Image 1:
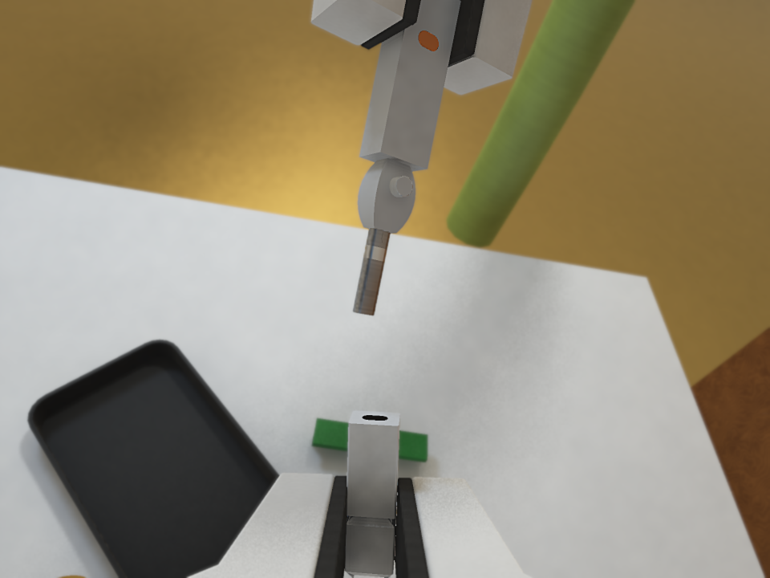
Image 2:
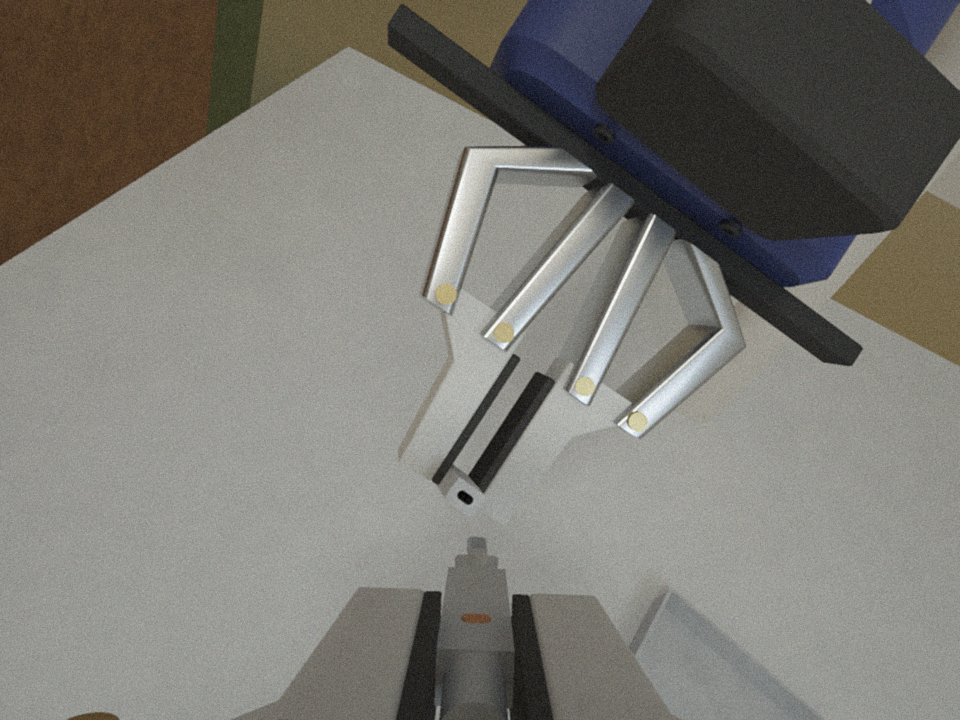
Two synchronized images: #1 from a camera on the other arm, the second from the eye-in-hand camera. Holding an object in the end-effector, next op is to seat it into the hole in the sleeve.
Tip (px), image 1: [363, 313]
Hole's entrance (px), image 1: [375, 417]
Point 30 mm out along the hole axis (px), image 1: [381, 212]
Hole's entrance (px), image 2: [465, 497]
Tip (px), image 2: [476, 541]
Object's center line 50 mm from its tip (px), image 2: [474, 681]
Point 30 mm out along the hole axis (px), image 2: [496, 540]
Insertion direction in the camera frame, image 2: [-0.19, -0.03, 0.98]
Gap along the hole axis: 14.8 mm
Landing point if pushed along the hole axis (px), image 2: [463, 520]
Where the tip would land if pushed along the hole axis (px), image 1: [360, 408]
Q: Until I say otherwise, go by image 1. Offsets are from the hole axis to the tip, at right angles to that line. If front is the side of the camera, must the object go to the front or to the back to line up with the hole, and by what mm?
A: To the front, 4.2 mm.
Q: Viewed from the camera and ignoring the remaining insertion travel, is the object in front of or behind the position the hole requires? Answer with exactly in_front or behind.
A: behind
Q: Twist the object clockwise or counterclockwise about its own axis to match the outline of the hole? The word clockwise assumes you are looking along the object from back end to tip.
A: Clockwise
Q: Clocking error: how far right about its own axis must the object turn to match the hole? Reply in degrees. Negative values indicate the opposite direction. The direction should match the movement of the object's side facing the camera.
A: -35
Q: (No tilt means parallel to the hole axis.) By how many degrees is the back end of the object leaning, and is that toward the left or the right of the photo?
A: 9°, toward the right.
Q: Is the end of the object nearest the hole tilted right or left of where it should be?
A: left
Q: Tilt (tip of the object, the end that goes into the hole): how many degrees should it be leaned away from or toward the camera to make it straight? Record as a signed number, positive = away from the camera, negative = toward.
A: 6°
